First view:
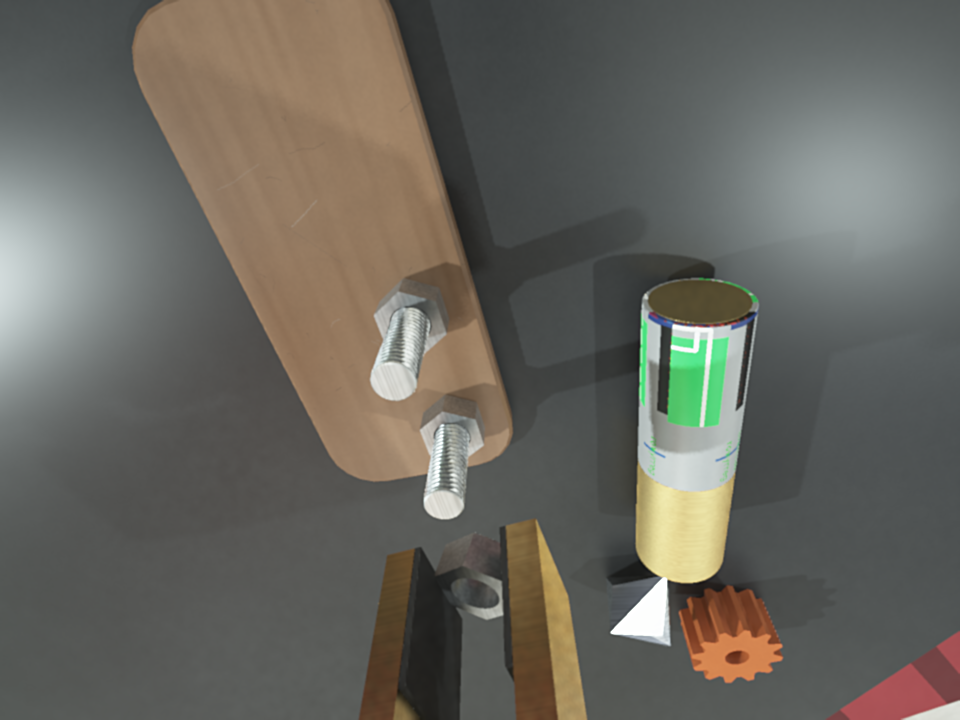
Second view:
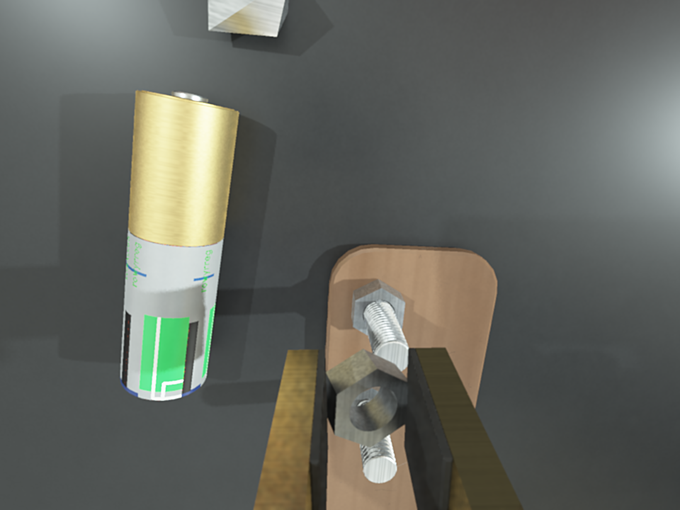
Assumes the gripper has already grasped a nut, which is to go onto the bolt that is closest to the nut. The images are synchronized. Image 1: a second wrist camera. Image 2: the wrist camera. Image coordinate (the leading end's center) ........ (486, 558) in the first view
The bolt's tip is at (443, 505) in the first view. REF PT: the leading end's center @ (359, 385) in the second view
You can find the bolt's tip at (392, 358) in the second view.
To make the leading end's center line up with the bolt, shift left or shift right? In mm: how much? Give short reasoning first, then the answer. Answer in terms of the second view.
Leading end at (359, 385), bolt at (392, 358)
Gap along the axis ≈ 12.5 mm
Pushed straight on, it lands at (353, 348)
Its miss has a component of 36.0 px left
Scale that way ≈ 4.84 px/mm
Offset = 36.0 / 4.84 = 7.4 mm
Final answer: Right, 7.4 mm
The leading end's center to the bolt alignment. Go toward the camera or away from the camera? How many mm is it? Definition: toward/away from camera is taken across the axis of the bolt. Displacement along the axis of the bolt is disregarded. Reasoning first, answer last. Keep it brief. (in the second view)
The second view: leading end at (359, 385), bolt at (392, 358)
The first view: leading end at (486, 558), bolt at (443, 505)
Let g be the gap along the axis, d the offset away from the second view's camera, and s the offset to the right in the second view
s ≈ -7.4 mm
In the second view it looks 2.8 mm out along the axis: 0.55 g + 0.84 d + 0.06 s = 2.8
In the first view it looks 8.1 mm out along the axis: 0.72 g - 0.54 d + 0.43 s = 8.1
Solving: g = 12.5 mm, d = -4.3 mm
Final answer: Away, 4.3 mm
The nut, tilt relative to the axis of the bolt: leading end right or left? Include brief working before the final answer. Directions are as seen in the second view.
Leading end at (359, 385)
10 mm back along its center line: (381, 422)
If it were straight, that would be at (365, 425)
The difference has a component of 16.1 px right
At about 6.5 px/mm, that's 16.1 / 6.5 = 2.5 mm
Its back end leans asin(2.5 / 10) = 14° that way, so its leading end points left
Final answer: Left
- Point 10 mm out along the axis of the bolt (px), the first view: (438, 547)
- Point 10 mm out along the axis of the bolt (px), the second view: (402, 387)
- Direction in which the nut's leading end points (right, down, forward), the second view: [-0.30, -0.27, 0.92]
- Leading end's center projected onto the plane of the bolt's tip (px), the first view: (487, 505)
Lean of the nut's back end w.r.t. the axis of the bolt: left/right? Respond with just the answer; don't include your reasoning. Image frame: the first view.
Left
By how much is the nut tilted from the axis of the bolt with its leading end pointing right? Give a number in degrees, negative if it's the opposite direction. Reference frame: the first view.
13
